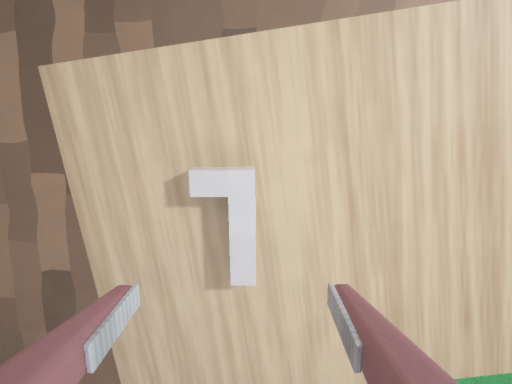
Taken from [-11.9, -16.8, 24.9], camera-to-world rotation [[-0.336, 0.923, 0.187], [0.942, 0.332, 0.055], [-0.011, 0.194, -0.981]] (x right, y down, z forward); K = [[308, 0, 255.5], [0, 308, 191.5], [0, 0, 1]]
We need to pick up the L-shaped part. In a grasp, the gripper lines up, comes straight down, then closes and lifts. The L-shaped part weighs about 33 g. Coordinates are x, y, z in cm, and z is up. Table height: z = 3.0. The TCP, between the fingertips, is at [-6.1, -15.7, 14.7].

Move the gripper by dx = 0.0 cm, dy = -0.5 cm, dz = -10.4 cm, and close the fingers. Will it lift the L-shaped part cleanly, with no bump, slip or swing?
Yes.

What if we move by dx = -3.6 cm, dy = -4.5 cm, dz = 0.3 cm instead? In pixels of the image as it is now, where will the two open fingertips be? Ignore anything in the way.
[34, 160] and [243, 158]

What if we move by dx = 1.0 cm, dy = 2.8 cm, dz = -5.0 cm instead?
[220, 277] and [347, 277]

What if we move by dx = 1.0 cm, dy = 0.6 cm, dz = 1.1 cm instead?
[137, 343] and [341, 342]

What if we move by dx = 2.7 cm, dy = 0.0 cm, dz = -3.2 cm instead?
[149, 308] and [291, 307]

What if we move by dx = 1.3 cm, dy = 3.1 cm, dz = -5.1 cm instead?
[224, 282] and [350, 282]

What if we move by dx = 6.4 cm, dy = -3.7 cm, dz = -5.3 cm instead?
[82, 323] and [202, 322]

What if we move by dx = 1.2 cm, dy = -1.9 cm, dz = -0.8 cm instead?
[94, 294] and [267, 294]

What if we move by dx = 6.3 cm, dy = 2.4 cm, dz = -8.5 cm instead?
[197, 320] and [298, 319]
